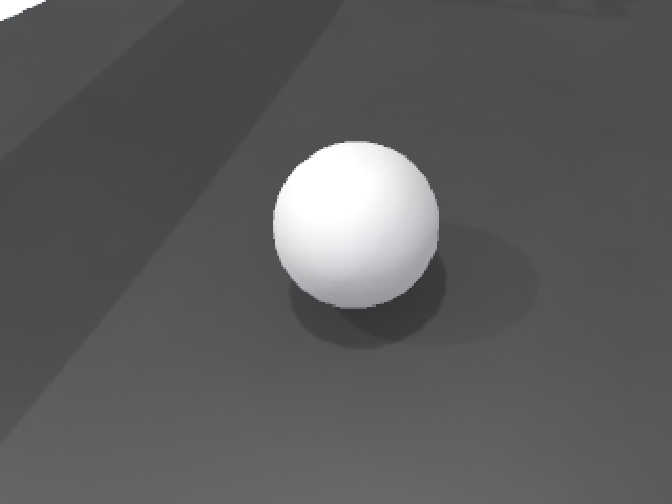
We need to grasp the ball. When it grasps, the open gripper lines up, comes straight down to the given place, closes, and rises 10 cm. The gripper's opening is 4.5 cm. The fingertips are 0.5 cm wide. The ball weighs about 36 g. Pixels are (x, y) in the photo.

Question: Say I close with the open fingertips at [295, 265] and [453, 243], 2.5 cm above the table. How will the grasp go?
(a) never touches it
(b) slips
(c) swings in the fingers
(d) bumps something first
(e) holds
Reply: d
